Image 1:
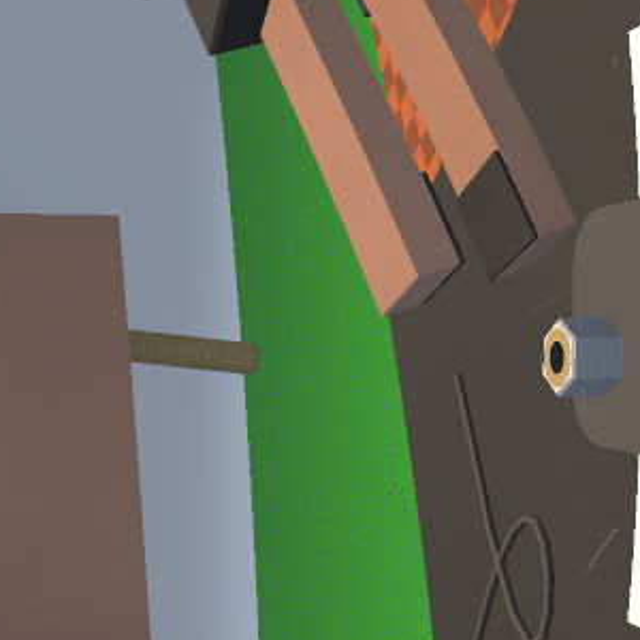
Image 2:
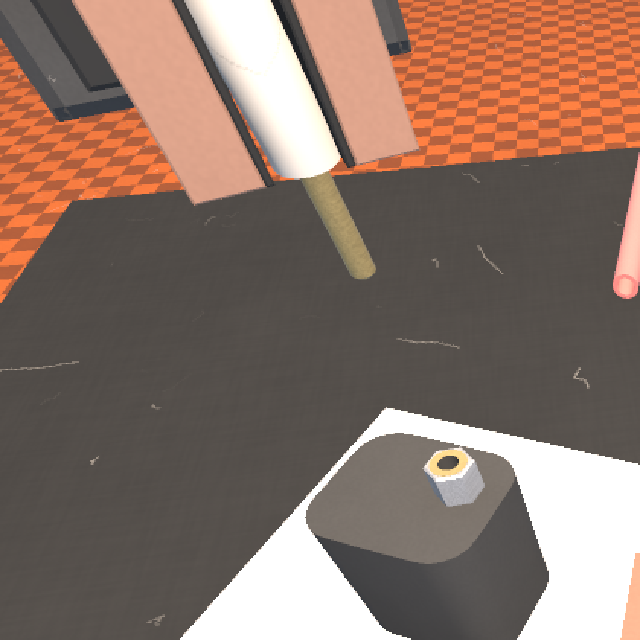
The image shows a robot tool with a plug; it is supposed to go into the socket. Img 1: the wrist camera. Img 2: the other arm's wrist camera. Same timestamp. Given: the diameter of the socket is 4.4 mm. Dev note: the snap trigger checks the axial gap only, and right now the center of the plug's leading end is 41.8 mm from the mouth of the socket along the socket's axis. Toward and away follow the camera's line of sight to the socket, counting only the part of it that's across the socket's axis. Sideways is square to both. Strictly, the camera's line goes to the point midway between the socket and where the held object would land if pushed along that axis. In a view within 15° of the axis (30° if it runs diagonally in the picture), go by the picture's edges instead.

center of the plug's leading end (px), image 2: (364, 274)
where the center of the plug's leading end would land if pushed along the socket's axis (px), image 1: (557, 357)
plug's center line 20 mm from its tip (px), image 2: (299, 144)
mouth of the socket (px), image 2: (448, 462)
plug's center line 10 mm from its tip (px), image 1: (179, 351)

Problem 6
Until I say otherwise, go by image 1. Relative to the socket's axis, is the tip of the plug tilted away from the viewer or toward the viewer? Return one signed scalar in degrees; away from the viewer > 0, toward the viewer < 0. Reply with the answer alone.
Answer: -2
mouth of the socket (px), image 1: (557, 357)
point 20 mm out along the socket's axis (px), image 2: (413, 384)

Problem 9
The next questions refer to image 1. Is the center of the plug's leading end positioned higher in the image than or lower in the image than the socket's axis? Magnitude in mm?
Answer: 0.1 mm higher
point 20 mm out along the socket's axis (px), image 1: (421, 359)
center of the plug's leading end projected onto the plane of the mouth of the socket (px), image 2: (447, 463)
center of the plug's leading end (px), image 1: (258, 359)

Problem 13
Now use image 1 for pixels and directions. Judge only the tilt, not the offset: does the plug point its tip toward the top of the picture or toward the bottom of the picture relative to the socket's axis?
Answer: down

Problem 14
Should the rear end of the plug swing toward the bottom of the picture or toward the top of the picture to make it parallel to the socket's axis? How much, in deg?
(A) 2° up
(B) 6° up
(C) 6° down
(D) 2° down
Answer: C
